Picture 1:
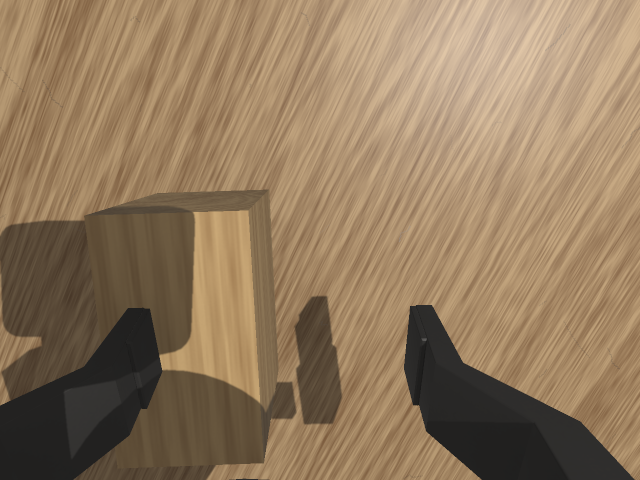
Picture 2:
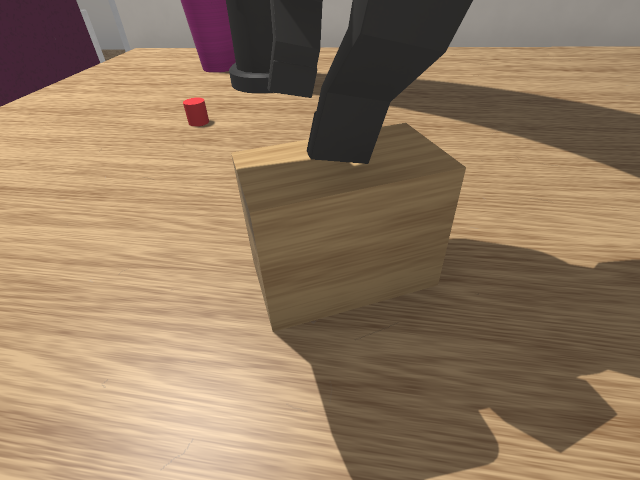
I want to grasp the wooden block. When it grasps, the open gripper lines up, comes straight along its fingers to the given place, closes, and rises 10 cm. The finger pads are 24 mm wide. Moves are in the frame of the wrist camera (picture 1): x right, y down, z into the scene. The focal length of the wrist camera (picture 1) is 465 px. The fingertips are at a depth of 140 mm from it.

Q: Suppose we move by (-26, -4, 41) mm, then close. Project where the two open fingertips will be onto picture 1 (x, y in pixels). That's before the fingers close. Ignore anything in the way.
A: (126, 306) and (319, 304)

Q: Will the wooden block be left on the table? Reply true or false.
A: false
